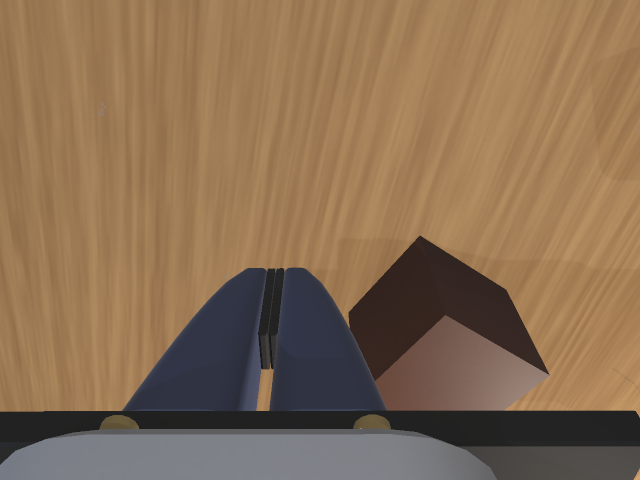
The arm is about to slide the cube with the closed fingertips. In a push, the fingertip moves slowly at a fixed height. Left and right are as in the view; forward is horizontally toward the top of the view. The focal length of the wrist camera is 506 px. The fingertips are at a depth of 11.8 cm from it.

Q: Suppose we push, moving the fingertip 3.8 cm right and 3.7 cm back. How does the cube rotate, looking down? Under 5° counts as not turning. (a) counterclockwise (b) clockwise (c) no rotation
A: a

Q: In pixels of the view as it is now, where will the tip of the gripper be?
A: [421, 392]

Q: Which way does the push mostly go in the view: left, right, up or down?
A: right

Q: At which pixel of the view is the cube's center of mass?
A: [437, 340]

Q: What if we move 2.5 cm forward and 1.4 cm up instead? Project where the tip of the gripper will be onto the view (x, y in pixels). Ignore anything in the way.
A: [265, 223]
